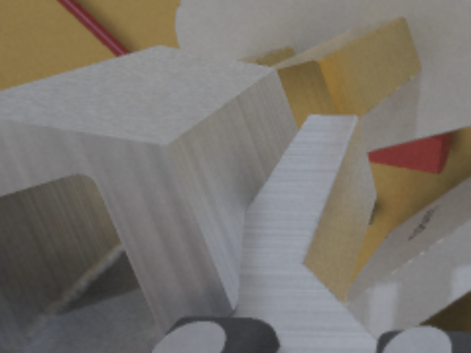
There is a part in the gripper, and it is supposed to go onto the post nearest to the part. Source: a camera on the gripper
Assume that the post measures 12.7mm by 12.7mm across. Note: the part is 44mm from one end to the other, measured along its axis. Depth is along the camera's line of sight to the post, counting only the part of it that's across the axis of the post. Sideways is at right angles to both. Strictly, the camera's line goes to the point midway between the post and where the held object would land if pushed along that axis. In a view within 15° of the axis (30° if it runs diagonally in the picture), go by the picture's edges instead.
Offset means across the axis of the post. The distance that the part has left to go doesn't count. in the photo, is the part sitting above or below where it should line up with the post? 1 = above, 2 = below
1
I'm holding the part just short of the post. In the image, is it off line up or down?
up
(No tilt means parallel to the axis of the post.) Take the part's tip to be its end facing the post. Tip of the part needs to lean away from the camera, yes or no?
No
